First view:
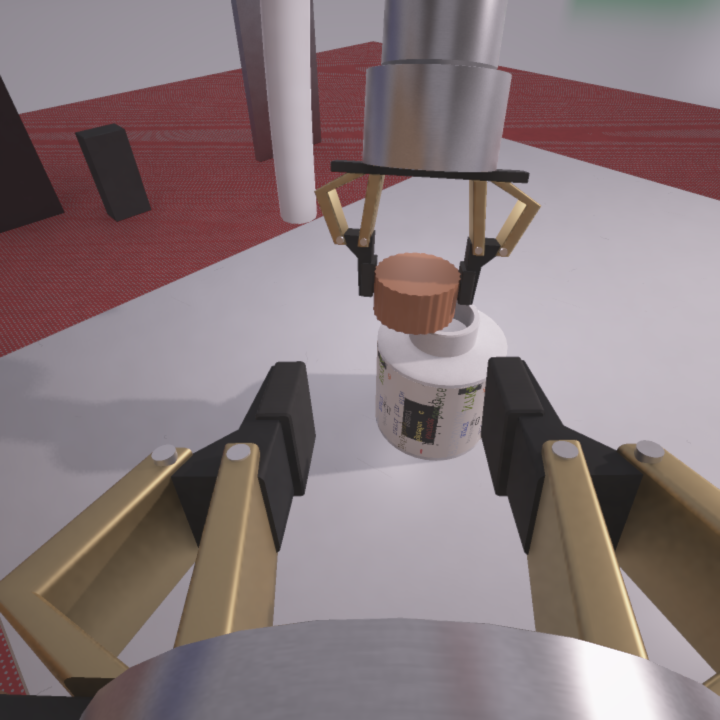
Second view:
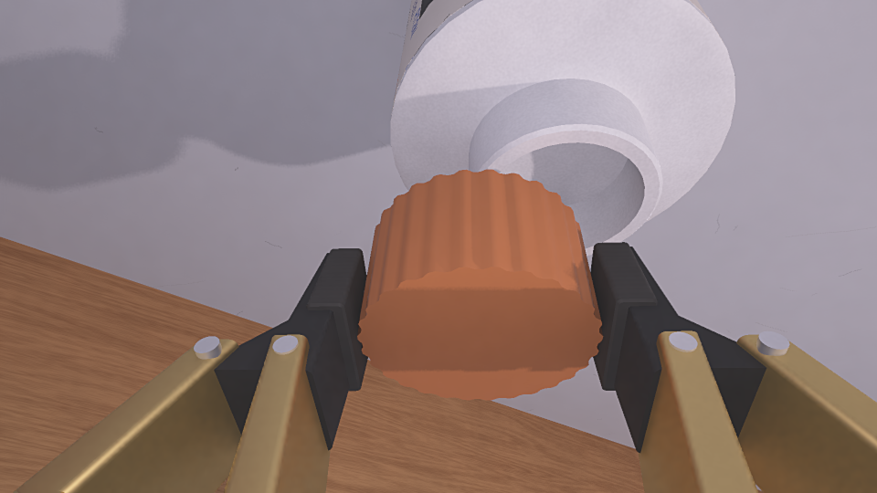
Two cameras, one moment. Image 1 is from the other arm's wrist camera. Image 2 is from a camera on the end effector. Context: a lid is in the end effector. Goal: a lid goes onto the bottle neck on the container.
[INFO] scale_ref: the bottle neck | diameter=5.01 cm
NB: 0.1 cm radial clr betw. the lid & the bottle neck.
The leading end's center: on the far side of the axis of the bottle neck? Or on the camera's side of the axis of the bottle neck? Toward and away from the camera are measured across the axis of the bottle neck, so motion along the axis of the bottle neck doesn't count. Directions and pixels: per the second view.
Far side

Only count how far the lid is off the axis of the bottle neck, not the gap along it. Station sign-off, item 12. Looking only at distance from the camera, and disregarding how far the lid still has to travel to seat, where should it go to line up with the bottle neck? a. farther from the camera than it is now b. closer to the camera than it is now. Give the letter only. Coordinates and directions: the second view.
b

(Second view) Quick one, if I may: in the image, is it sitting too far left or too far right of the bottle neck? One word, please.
left

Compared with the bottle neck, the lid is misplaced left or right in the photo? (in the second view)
Left
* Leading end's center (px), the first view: (413, 310)
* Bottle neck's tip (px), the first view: (445, 313)
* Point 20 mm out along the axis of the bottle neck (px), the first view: (448, 290)
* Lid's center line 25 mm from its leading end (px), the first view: (416, 279)
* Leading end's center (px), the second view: (476, 250)
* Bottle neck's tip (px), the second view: (562, 204)
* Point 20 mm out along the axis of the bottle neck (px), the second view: (572, 264)
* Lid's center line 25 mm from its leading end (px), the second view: (477, 327)
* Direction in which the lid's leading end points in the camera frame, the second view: [0.04, -0.73, 0.68]
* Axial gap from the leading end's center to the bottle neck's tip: 8 mm
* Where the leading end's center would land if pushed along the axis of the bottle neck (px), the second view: (476, 229)
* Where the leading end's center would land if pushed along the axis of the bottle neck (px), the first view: (412, 319)
